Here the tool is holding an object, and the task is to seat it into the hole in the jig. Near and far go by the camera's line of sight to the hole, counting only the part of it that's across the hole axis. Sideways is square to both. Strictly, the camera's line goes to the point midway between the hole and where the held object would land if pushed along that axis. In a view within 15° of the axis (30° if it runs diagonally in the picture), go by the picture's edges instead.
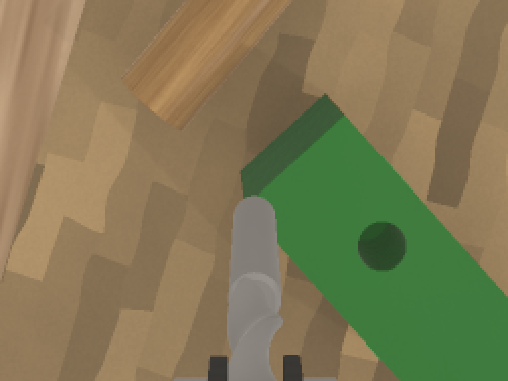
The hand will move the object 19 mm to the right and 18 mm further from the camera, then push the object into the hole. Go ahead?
Not yet. Tilt the object's back end 4° to the right and 2° nearer to the camera, pivoting on its leading end. Then make that move, and slide it straight in.
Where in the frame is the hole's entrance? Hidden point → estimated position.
(382, 246)
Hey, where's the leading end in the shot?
(254, 215)
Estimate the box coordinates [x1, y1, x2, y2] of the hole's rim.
[358, 221, 406, 270]
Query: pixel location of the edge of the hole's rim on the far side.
(391, 268)
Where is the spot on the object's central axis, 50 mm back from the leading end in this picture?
(255, 351)
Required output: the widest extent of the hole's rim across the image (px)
49 px
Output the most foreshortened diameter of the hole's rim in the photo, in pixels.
48 px
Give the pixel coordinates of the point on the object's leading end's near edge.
(247, 200)
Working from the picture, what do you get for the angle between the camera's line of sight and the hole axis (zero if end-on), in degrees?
19°
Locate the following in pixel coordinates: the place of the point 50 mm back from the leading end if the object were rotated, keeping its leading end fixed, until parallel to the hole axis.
(272, 324)
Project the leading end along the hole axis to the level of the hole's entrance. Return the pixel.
(251, 197)
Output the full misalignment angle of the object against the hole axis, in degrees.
4°
